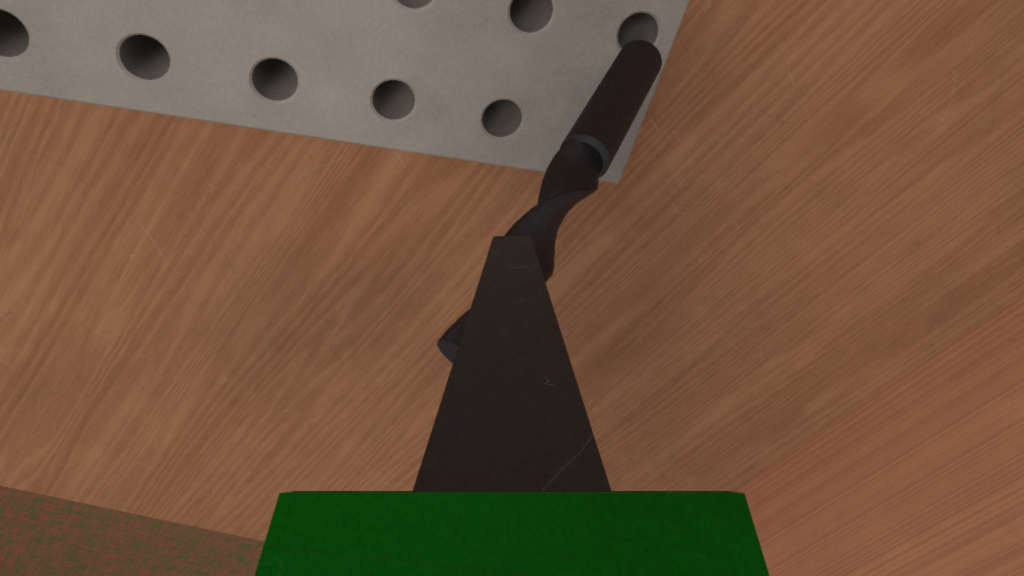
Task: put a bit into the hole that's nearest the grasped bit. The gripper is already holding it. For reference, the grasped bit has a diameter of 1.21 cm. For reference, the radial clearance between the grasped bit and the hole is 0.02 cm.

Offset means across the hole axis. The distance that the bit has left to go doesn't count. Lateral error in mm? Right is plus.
-5 mm
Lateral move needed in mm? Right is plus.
5 mm
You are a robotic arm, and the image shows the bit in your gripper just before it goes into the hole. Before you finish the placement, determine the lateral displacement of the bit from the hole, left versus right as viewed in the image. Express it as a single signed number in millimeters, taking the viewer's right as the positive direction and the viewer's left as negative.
-5 mm
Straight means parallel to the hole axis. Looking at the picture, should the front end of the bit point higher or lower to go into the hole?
lower
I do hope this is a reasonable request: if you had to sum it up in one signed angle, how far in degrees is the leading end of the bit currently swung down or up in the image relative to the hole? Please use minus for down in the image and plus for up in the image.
+4.8°
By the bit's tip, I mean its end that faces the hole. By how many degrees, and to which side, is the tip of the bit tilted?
31.7° to the right
